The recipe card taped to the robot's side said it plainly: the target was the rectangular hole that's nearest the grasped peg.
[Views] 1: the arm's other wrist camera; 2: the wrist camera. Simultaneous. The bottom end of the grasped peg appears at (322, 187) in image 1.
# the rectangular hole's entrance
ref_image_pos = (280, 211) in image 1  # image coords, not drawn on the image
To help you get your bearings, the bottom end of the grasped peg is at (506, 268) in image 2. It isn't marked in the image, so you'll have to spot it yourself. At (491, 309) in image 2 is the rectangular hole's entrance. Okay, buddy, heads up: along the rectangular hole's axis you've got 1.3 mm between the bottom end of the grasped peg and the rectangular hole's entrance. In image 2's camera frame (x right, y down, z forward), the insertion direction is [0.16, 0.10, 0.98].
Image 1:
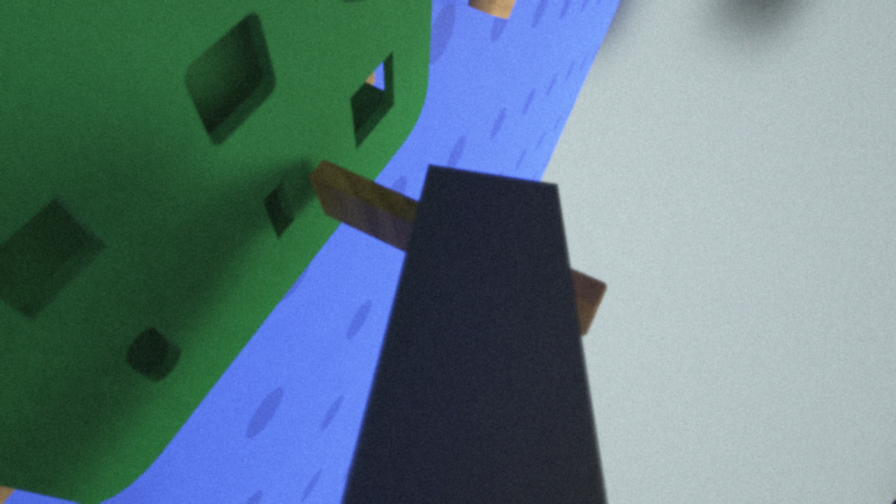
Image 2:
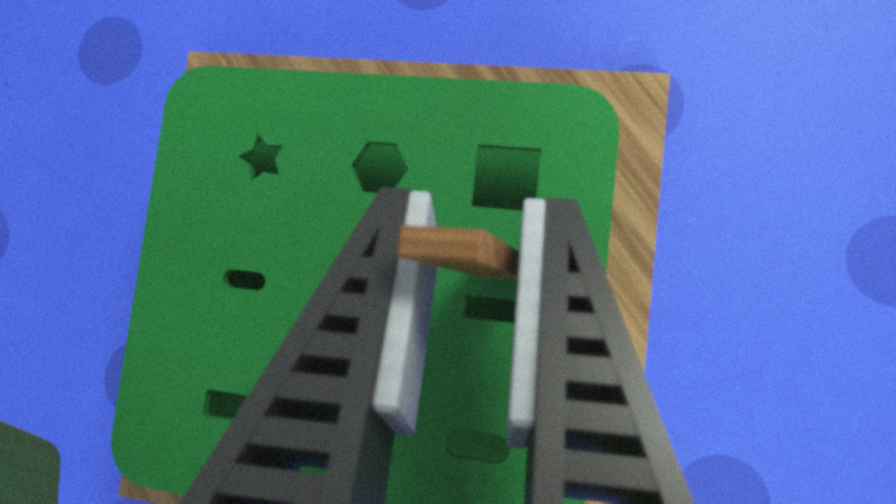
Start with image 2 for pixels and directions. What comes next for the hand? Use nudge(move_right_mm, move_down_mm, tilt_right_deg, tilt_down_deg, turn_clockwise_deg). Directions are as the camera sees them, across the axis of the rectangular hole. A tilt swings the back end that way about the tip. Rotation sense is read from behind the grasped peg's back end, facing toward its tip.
nudge(-2.6, 6.3, 6, 0, 2)
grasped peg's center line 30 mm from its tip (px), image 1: (532, 282)
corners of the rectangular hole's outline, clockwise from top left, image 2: (465, 294), (520, 301), (517, 323), (463, 317)
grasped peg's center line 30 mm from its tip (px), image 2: (459, 250)
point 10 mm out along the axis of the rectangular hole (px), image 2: (485, 309)
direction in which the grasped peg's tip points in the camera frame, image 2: [0.26, 0.10, 0.96]
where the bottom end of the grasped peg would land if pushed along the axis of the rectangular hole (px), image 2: (507, 269)
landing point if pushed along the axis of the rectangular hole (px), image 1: (313, 182)
